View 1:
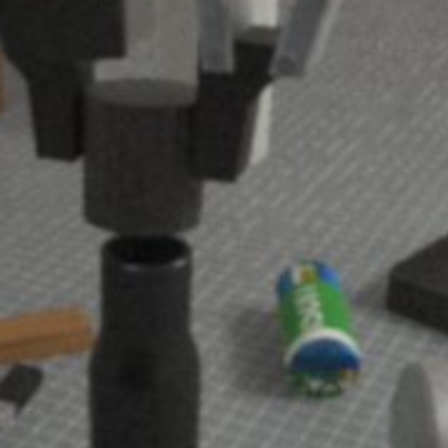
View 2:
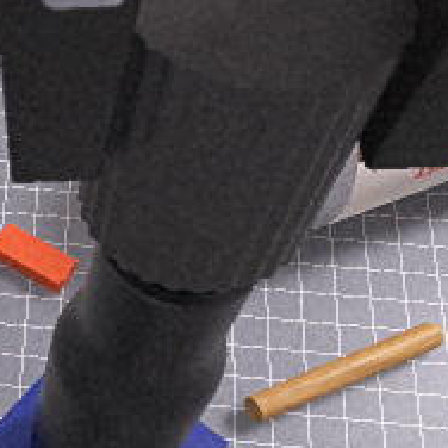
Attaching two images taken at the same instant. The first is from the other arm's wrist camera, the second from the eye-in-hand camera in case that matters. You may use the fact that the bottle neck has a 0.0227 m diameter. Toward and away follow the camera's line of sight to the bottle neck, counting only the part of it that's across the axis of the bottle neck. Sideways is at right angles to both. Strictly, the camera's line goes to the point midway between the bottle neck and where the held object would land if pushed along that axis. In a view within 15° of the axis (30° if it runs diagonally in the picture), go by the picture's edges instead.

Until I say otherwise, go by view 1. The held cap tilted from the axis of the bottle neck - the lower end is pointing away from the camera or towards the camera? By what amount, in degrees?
towards, 5°

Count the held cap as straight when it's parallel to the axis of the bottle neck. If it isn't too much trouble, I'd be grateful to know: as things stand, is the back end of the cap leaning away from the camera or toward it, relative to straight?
Away

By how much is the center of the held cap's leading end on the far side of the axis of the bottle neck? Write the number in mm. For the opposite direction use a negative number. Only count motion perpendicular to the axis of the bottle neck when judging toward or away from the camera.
0

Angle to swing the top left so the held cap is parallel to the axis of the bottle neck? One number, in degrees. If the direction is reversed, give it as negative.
1
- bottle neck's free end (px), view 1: (146, 248)
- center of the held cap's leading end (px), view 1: (141, 216)
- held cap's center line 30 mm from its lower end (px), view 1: (146, 92)
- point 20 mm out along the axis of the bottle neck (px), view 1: (147, 170)
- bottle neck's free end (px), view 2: (183, 236)
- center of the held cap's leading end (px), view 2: (191, 201)
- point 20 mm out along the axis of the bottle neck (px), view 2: (224, 135)
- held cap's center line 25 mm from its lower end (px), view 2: (247, 34)
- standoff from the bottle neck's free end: 8 mm
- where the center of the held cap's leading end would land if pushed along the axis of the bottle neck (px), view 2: (176, 239)
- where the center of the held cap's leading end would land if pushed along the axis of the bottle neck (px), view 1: (141, 248)

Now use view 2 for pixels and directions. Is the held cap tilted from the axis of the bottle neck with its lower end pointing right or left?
right
